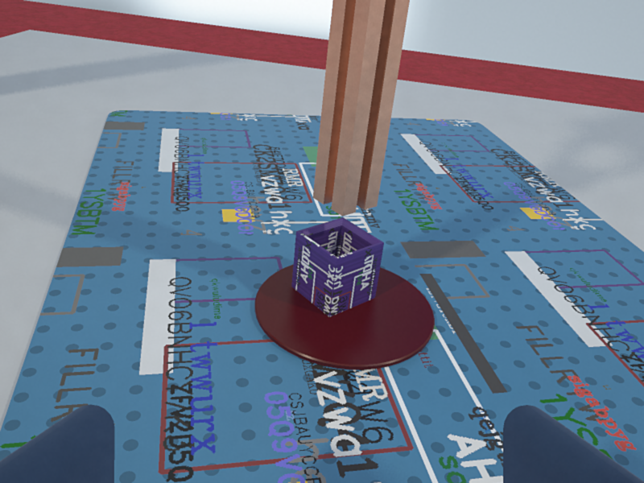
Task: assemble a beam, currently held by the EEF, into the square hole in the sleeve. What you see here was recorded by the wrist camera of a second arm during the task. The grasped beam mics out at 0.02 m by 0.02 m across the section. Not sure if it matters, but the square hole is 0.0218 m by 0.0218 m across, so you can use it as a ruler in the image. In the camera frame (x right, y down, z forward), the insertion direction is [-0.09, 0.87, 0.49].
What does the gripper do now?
It's lined up and straight, so slide it straight in.
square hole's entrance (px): (340, 236)
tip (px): (344, 201)
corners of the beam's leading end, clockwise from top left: (312, 197), (346, 188), (376, 206), (342, 216)
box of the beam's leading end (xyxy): [312, 188, 376, 216]
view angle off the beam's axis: 64.7°
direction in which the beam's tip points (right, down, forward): [-0.10, 0.87, 0.49]
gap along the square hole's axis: 18 mm
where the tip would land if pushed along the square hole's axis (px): (340, 237)
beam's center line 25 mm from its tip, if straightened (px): (351, 148)
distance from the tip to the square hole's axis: 0 mm
